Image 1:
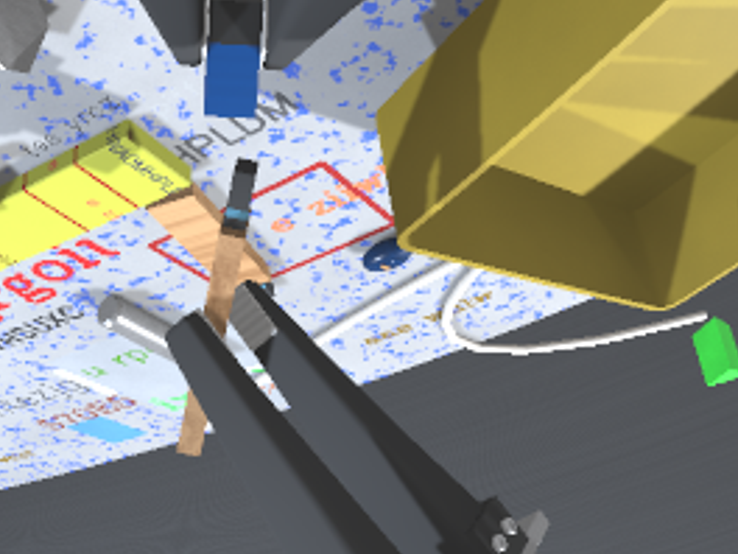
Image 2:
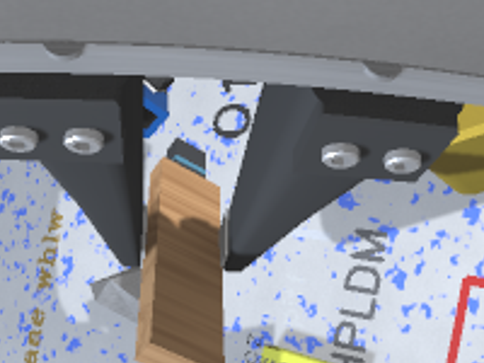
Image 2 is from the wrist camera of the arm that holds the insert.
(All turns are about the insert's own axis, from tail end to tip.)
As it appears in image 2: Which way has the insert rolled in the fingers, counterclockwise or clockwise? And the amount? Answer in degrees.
29° clockwise
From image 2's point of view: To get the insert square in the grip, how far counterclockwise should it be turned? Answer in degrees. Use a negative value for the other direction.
+29
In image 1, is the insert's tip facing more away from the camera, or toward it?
toward
